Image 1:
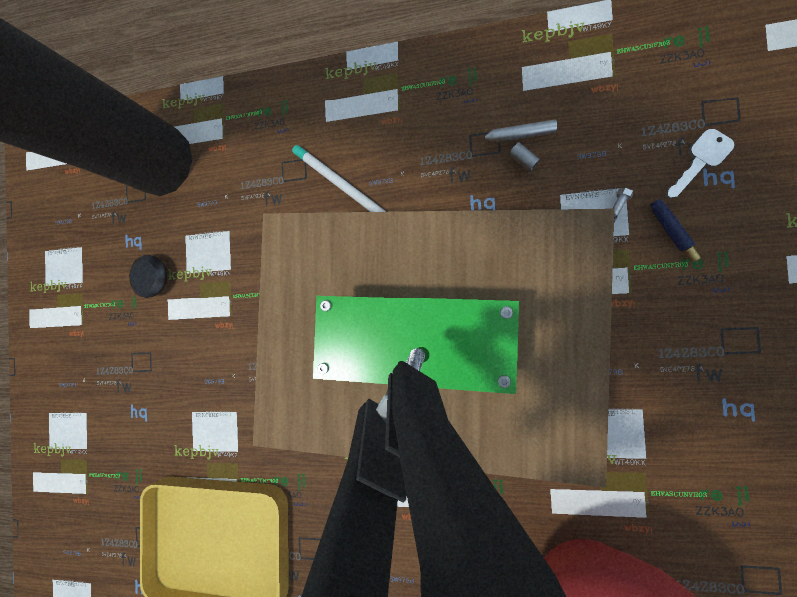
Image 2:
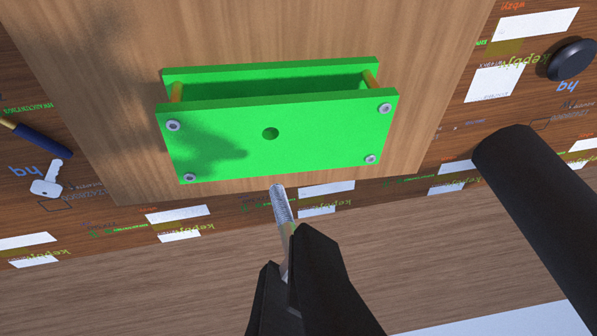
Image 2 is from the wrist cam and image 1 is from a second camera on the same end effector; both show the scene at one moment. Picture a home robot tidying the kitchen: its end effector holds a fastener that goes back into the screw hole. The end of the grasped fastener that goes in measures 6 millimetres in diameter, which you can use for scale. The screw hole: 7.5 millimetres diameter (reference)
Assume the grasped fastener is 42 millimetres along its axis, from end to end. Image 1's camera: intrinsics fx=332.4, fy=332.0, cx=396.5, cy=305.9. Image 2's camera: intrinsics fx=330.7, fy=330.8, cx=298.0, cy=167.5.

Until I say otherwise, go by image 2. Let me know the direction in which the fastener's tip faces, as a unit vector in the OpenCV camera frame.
[-0.22, -0.53, 0.82]
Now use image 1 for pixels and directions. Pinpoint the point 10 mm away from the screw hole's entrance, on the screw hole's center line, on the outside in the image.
[419, 357]
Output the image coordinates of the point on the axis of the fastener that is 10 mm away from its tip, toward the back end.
[413, 365]
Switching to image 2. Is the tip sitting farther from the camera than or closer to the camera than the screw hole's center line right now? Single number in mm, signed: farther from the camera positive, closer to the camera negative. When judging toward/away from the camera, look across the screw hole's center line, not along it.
3
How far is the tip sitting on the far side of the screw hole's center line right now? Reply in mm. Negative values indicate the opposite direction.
3
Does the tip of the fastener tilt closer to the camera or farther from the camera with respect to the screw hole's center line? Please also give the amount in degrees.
15° farther
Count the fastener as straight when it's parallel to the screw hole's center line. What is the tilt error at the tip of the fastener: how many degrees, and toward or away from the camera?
15° away from the camera
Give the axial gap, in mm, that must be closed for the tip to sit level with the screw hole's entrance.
28 mm
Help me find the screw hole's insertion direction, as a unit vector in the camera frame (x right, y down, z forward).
[-0.17, -0.73, 0.66]
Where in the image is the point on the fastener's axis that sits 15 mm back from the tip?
[283, 214]
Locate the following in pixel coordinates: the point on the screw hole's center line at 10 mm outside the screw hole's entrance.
[273, 150]
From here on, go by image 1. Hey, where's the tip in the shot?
[418, 355]
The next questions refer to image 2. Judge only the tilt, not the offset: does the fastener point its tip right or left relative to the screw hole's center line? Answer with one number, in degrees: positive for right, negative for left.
-4
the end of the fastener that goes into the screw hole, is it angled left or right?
left
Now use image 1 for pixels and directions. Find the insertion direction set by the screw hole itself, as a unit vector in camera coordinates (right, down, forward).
[0.17, 0.02, 0.99]
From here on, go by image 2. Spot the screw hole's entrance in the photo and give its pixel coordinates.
[270, 133]
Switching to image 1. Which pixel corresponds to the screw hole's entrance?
[422, 354]
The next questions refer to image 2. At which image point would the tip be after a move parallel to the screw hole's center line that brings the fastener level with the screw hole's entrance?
[268, 139]
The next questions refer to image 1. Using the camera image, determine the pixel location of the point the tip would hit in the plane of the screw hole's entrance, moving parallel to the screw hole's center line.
[424, 347]
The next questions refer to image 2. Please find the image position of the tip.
[276, 189]
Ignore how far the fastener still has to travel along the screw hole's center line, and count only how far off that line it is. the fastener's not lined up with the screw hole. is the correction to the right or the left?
to the right
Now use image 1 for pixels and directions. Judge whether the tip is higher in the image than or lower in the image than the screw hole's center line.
Higher
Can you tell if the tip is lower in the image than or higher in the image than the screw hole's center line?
Higher
